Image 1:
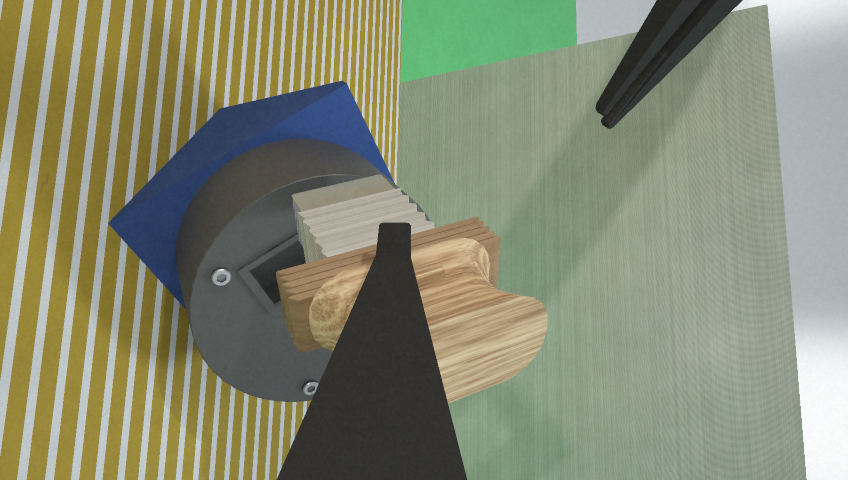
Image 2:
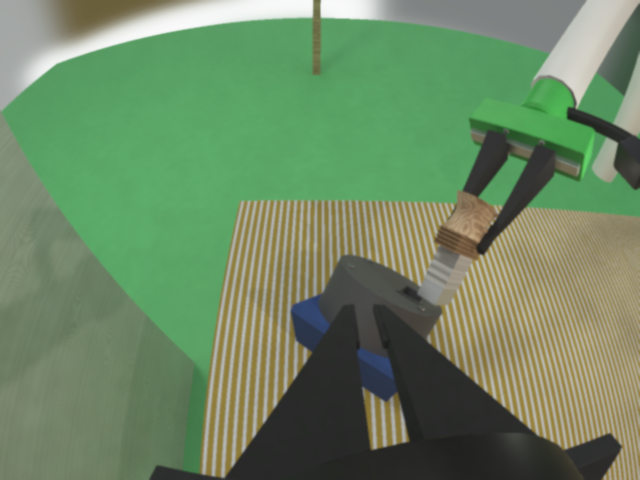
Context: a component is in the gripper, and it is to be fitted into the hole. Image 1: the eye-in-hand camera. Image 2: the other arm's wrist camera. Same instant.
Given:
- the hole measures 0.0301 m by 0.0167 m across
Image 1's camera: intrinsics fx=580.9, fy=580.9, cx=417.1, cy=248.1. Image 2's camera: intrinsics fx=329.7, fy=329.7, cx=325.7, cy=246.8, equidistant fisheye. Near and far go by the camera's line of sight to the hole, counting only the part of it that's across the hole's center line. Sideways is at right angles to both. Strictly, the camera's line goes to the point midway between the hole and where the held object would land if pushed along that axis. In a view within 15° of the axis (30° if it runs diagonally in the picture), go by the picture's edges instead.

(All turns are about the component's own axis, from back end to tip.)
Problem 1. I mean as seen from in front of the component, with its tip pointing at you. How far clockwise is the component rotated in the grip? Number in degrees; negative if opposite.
2
